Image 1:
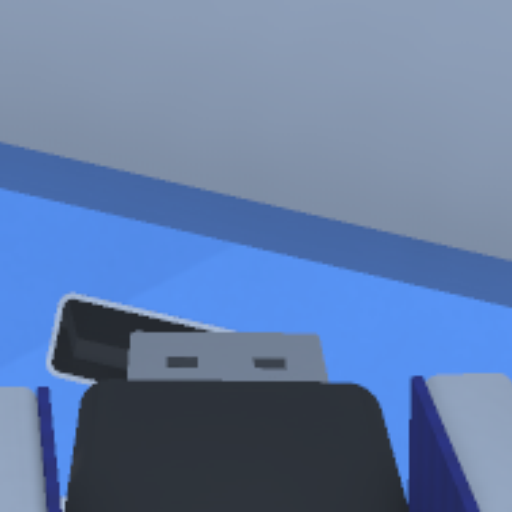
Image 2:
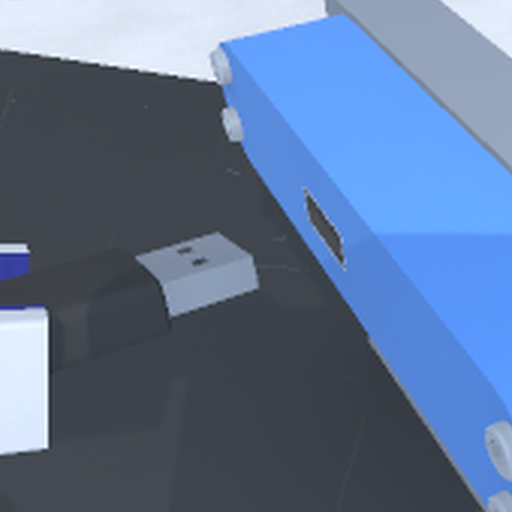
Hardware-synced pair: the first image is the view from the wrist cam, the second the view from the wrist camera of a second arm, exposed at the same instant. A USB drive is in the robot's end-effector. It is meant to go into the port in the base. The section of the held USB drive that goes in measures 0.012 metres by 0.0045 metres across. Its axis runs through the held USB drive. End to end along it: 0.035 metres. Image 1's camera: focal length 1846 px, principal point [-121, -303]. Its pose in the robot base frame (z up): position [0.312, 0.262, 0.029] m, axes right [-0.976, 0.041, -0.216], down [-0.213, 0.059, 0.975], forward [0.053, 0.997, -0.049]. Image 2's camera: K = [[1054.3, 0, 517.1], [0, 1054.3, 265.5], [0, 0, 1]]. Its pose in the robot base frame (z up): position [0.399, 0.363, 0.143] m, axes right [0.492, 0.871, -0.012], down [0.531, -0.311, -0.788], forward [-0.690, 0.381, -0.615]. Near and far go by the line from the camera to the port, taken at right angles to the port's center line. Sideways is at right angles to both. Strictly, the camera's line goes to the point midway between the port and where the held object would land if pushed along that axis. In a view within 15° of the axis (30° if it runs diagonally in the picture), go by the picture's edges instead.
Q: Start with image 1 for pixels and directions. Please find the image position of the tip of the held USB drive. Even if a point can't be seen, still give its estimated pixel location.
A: [225, 366]
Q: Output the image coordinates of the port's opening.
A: [145, 354]
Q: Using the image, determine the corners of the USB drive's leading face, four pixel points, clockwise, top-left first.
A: [130, 330], [319, 331], [322, 402], [133, 399]
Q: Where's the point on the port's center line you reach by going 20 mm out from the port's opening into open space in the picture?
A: [180, 453]
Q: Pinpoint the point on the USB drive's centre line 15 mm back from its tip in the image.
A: [231, 461]
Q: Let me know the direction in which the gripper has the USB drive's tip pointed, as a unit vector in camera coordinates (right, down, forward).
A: [0.16, 0.00, 0.99]
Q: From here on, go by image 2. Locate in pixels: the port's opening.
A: [324, 227]
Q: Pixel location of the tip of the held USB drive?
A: [238, 259]
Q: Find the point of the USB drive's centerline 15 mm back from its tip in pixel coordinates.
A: [122, 295]
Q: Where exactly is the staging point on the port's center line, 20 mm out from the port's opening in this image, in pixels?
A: [169, 276]
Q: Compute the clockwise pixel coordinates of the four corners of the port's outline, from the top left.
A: [304, 187], [340, 236], [345, 269], [309, 219]
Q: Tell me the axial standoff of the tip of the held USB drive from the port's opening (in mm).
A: 10.8
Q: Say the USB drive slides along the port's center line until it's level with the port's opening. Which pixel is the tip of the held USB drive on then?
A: [317, 234]
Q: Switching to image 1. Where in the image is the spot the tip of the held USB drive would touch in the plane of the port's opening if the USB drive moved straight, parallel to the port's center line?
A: [203, 319]
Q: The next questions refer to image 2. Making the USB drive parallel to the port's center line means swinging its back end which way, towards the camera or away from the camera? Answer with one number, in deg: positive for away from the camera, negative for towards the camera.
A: 8
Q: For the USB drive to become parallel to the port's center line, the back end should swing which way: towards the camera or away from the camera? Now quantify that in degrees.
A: 8° away
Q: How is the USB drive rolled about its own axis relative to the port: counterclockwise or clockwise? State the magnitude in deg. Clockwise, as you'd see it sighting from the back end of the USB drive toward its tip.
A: 15° counterclockwise
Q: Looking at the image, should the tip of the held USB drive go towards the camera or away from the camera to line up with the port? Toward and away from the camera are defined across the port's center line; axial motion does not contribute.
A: towards
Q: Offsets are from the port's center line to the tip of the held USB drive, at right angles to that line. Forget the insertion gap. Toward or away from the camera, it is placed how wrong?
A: Too far away from the camera
